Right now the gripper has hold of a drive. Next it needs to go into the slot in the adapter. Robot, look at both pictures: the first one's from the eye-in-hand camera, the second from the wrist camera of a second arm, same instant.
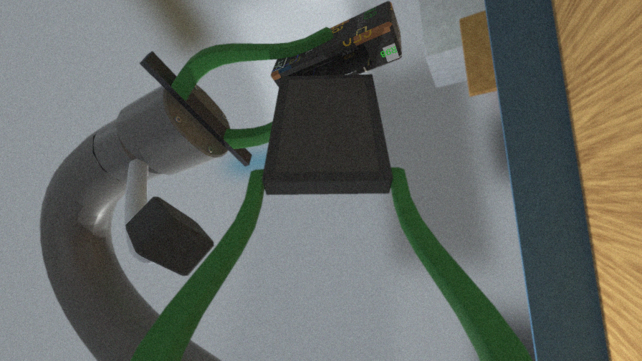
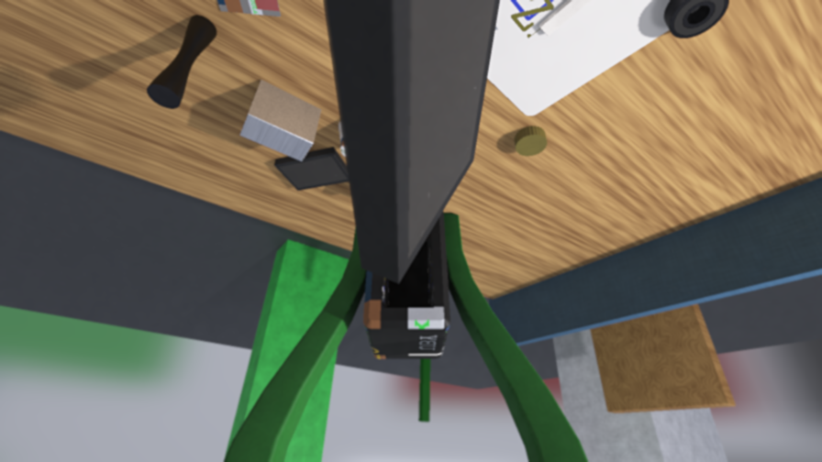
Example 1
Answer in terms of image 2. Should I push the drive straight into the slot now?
No. Tilt the drive's back end 8 deg toward the camera, pivoting on its tip. Twist it 26 deg counterclockwise, as seen from its back end. Shift the drive 5 mm left. Then push it straight in.
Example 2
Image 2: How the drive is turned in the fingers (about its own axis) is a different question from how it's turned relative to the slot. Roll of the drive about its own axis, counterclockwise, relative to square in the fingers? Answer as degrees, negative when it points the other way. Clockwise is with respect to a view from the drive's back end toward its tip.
0
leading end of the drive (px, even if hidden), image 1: (326, 82)
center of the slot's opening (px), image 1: (323, 71)
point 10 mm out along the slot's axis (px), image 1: (321, 80)
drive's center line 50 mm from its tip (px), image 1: (326, 131)
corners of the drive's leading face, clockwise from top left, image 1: (282, 76), (370, 74), (369, 87), (284, 89)
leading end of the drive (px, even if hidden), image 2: (425, 209)
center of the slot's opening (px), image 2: (408, 218)
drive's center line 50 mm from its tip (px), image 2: (434, 44)
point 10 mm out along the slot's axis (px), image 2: (408, 198)
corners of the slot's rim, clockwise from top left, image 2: (389, 152), (428, 152), (434, 307), (382, 307)
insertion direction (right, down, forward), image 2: [0.00, 0.57, 0.82]
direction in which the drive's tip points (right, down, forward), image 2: [-0.01, 0.68, 0.74]
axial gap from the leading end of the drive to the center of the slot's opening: 5 mm
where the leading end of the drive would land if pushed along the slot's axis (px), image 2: (424, 218)
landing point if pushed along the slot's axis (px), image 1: (327, 78)
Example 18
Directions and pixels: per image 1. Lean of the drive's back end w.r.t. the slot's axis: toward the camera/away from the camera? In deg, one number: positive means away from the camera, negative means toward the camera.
-4
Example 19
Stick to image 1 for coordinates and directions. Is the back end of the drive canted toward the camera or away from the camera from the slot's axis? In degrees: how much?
toward, 4 deg
